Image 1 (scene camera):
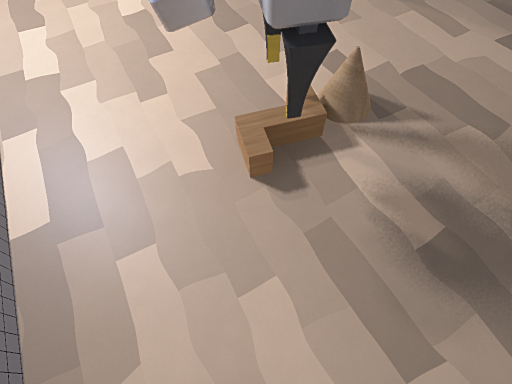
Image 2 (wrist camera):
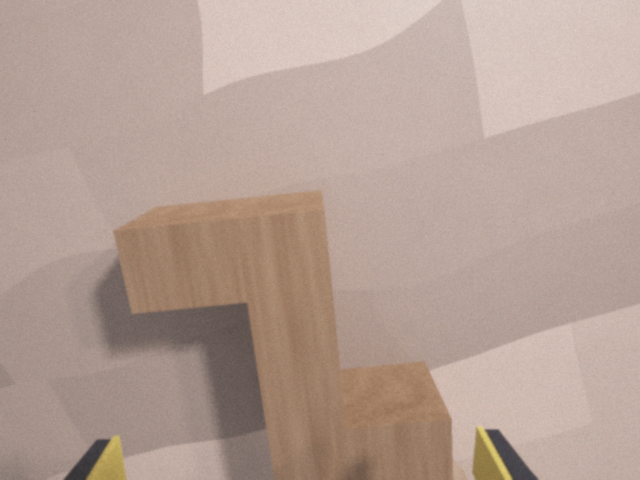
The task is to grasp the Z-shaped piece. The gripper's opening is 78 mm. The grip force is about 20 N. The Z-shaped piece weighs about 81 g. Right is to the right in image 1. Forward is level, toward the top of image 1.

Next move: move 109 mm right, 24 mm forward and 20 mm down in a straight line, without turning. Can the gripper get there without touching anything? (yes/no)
no
